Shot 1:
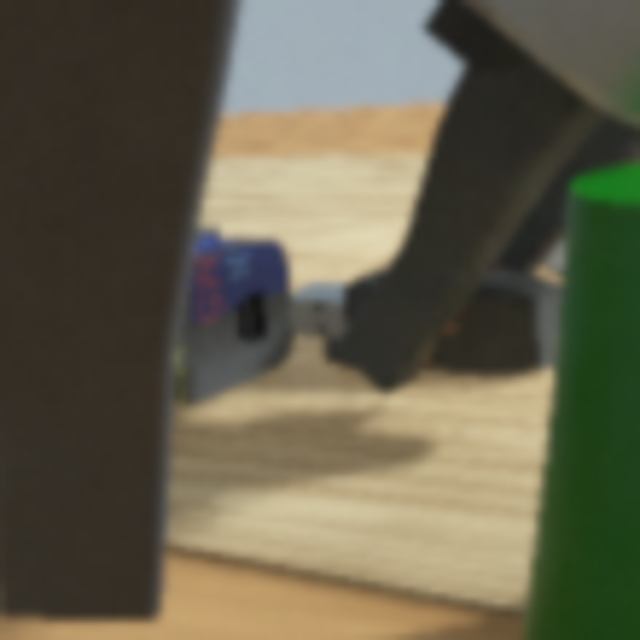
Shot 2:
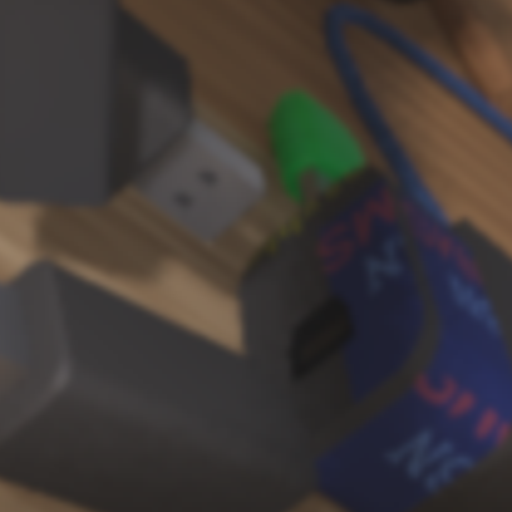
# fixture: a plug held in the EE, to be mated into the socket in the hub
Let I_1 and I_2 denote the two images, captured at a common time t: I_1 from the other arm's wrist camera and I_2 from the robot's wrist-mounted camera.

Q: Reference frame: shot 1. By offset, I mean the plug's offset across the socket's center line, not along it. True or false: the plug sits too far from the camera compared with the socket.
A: False
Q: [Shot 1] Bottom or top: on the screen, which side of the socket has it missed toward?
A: top
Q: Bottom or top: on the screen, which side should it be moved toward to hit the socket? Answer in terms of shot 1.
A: bottom
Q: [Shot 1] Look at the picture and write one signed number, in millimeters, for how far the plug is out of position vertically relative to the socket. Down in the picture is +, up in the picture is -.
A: -1.8 mm
